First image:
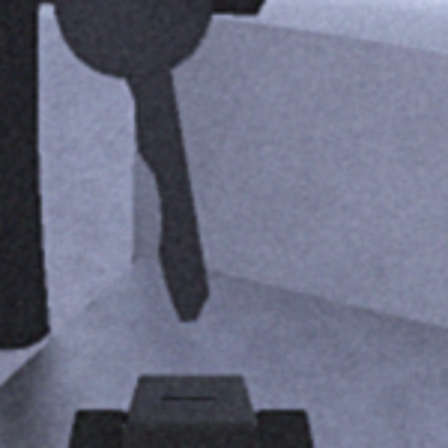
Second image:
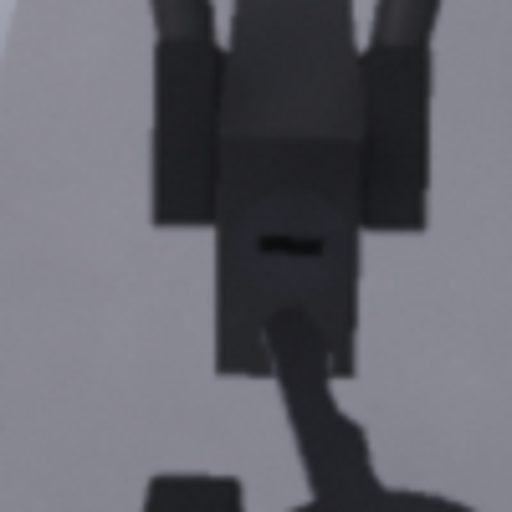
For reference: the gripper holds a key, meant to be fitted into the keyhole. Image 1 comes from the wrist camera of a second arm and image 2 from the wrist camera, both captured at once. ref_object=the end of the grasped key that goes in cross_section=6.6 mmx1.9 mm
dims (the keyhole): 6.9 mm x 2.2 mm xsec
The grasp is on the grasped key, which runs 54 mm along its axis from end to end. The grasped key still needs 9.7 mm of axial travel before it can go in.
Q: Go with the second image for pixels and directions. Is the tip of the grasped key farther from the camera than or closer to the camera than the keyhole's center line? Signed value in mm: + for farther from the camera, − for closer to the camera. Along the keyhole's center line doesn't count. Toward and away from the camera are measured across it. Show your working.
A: The second image: tip at x=291, y=314, keyhole at x=291, y=245
The first image: tip at x=188, y=321, keyhole at x=188, y=398
Let g be the gap along the axis, d the offset away from the second image's camera, and s the offset to the right in the second image
s ≈ 0.0 mm
In the second image it looks 7.0 mm out along the axis: 0.44 g + 0.9 d = 7.0
In the first image it looks 10.1 mm out along the axis: 0.98 g + 0.22 d = 10.1
Solving: g = 9.6 mm, d = 3.1 mm
Answer: 3.1

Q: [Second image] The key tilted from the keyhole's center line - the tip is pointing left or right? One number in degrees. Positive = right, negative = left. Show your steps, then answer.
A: Tip at x=291, y=314
30 mm back along its center line: x=350, y=486
If it were straight, that would be at x=290, y=484
The difference has a component of 59.5 px right
At about 11.74 px/mm, that's 59.5 / 11.74 = 5.1 mm
Its tail end leans asin(5.1 / 30) = 10° that way, so its tip points left
Answer: -10

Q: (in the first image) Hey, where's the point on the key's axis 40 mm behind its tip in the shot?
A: x=137, y=21

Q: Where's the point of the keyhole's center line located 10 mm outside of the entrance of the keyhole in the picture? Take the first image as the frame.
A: x=188, y=322

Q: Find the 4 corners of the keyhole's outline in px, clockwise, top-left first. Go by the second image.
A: x=259, y=235, x=324, y=237, x=323, y=255, x=259, y=253

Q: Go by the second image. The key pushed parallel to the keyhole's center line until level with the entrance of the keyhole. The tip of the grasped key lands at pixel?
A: x=291, y=270

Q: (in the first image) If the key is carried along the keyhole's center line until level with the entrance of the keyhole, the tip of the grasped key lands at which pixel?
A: x=188, y=393

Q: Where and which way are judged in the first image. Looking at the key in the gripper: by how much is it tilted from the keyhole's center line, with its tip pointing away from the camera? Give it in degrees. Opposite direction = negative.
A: -1
